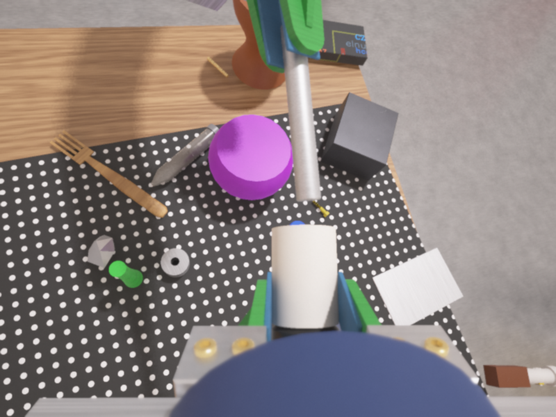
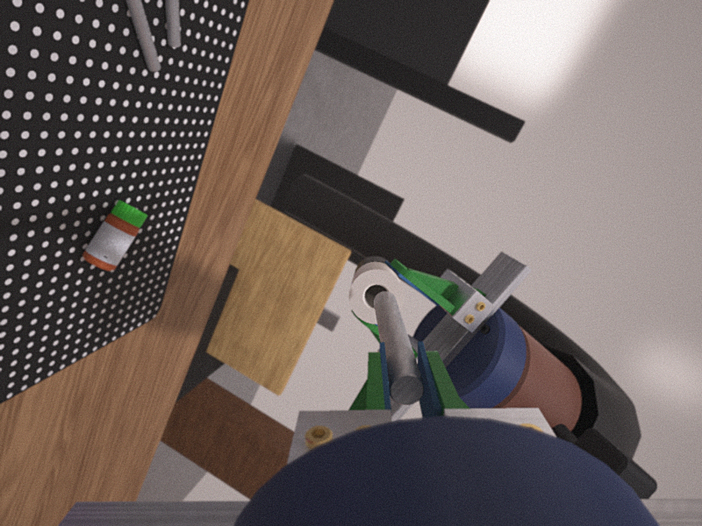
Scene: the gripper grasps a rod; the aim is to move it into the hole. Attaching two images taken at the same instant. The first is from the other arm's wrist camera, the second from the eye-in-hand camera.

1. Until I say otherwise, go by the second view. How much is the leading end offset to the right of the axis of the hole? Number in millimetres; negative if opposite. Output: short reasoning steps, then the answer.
Leading end at [384, 301], hole at [376, 297]
Gap along the axis ≈ 9.9 mm
Pushed straight in, it lands at [384, 297]
Its miss has a component of 7.5 px to the right
Scale that way ≈ 2.45 px/mm
Offset = 7.5 / 2.45 = 3.1 mm
=> 3.1
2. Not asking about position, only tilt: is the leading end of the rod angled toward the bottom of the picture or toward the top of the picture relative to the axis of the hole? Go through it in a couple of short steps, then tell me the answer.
Leading end at [384, 301]
50 mm back along its center line: [400, 363]
If it were straight, that would be at [391, 336]
The difference has a component of 27.0 px toward the bottom of the picture
At about 3.58 px/mm, that's 27.0 / 3.58 = 7.5 mm
Its back end leans asin(7.5 / 50) = 9° that way, so its leading end points toward the top of the picture
=> up
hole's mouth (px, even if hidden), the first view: [303, 228]
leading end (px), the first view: [308, 200]
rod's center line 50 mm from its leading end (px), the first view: [295, 62]
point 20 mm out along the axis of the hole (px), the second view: [377, 306]
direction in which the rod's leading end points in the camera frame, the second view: [-0.01, -0.25, 0.97]
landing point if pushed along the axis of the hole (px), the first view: [309, 228]
